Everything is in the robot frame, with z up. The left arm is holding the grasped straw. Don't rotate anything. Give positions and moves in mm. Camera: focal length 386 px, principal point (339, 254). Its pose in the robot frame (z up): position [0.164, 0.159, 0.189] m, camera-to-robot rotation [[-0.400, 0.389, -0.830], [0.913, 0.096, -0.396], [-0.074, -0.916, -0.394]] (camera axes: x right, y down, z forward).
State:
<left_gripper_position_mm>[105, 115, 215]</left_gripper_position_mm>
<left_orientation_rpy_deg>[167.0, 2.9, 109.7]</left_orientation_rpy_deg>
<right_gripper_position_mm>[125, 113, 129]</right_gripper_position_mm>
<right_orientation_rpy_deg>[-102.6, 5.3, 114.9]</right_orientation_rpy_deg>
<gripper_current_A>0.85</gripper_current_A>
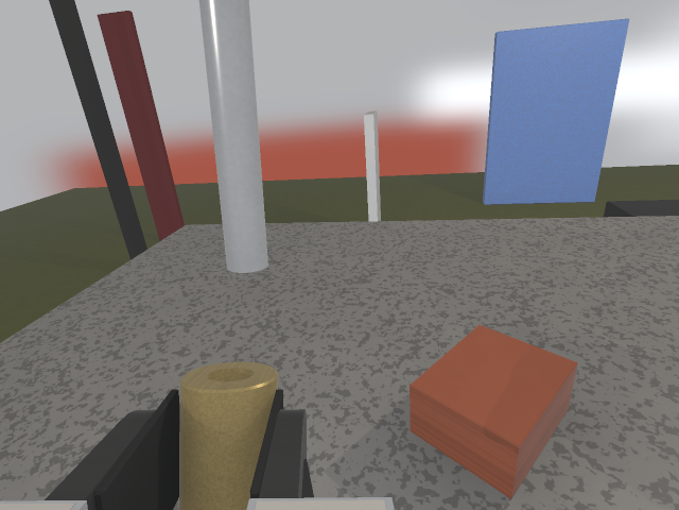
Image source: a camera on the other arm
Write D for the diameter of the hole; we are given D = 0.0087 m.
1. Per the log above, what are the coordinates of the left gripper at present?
[105, 115, 215]
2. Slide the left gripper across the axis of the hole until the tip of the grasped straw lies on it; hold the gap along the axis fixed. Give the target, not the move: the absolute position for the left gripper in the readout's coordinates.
[104, 110, 214]
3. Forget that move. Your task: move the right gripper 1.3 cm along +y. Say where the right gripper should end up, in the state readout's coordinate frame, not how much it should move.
[125, 126, 129]
